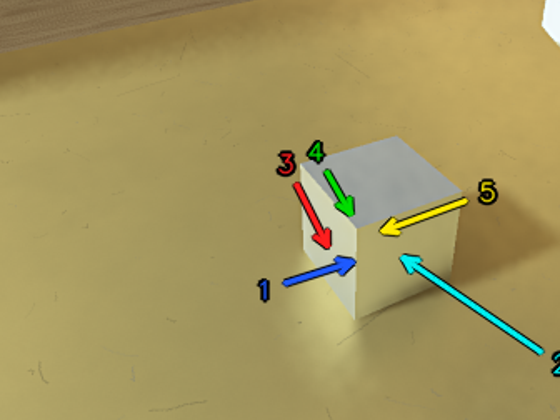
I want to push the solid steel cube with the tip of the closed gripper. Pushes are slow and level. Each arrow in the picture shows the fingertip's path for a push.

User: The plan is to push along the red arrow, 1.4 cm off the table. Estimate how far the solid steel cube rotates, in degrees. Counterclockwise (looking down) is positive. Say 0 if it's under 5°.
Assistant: 35
